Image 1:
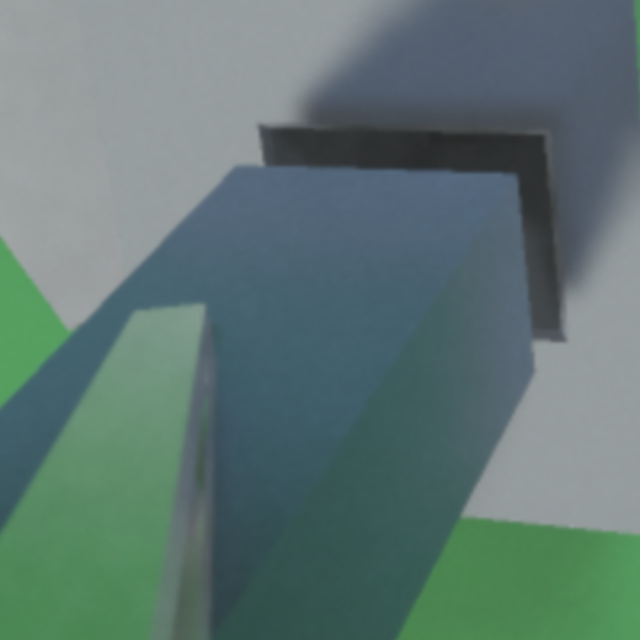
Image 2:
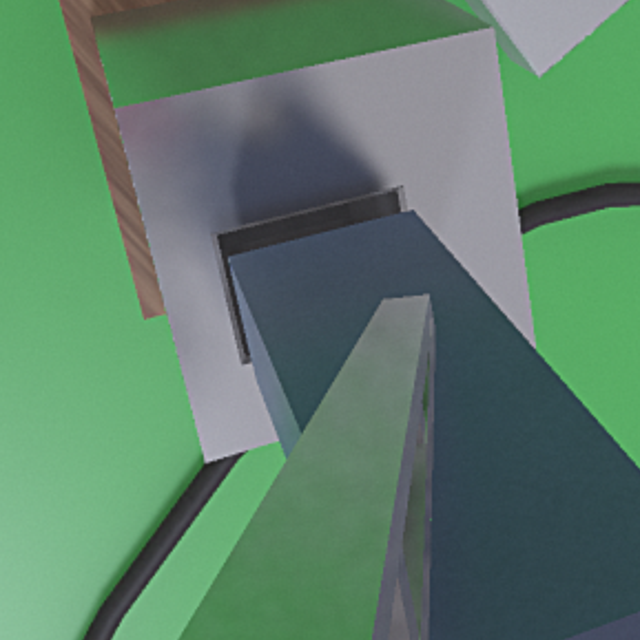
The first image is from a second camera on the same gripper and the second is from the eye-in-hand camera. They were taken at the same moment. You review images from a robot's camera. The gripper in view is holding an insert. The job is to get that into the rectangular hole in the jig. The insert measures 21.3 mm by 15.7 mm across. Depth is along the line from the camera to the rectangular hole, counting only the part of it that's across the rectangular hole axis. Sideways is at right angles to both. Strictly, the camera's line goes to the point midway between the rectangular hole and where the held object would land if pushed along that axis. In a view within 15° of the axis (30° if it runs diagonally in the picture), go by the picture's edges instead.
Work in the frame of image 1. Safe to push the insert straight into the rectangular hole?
Yes. It's lined up and straight, so push it straight in.
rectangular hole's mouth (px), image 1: [412, 232]
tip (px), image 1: [384, 267]
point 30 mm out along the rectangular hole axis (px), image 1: [261, 439]
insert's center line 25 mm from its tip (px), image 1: [253, 448]
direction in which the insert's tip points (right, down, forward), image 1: [0.35, -0.39, 0.85]
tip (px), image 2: [334, 295]
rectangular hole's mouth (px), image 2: [322, 275]
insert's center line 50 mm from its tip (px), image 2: [479, 541]
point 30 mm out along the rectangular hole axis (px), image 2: [389, 390]
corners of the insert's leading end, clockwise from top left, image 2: [227, 256], [413, 209], [433, 330], [256, 380]
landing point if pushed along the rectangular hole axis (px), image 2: [323, 275]
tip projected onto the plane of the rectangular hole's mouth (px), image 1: [410, 231]
